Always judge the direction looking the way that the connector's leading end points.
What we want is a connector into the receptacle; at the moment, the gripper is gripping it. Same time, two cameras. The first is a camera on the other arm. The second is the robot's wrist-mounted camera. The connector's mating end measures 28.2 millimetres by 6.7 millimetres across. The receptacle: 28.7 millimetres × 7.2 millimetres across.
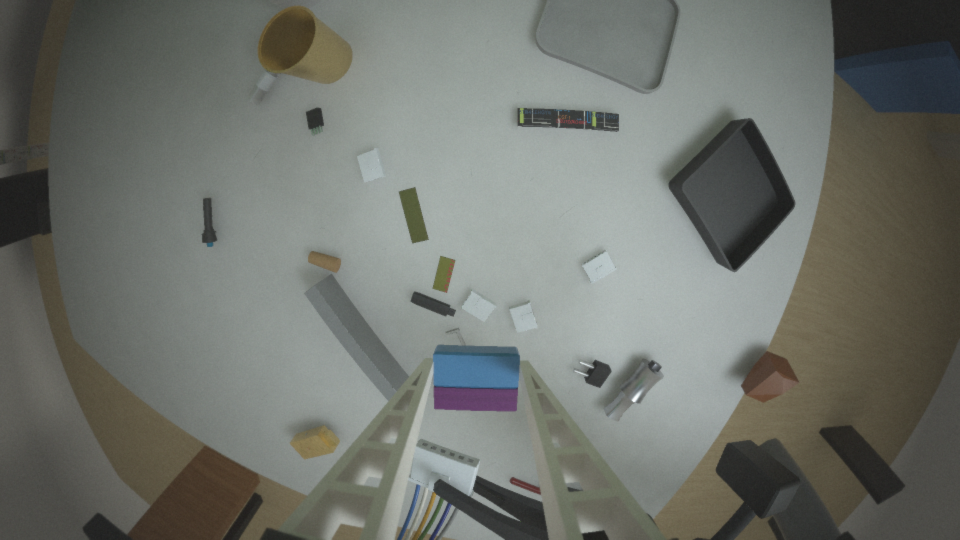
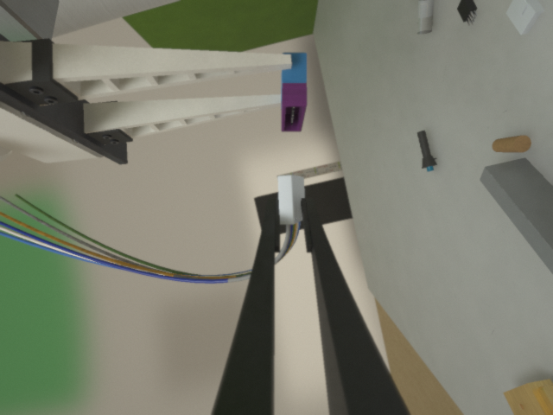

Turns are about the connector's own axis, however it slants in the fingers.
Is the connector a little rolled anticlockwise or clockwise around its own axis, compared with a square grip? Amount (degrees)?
16° anticlockwise
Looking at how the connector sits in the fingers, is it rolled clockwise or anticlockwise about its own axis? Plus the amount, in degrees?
16° anticlockwise
